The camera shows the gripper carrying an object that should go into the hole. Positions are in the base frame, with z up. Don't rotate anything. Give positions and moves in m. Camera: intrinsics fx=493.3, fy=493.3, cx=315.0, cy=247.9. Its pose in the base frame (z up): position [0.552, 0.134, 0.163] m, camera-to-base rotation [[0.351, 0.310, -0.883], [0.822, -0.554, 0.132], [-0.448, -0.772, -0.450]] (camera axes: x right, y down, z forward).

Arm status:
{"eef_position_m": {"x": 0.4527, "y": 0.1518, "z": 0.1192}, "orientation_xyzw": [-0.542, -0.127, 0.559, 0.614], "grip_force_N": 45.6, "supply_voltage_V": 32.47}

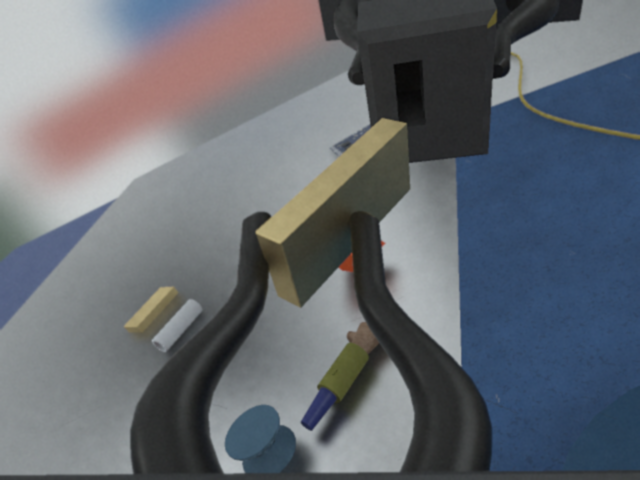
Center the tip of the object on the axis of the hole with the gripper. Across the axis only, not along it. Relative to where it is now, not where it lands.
{"x": 0.0028, "y": 0.0039, "z": 0.0002}
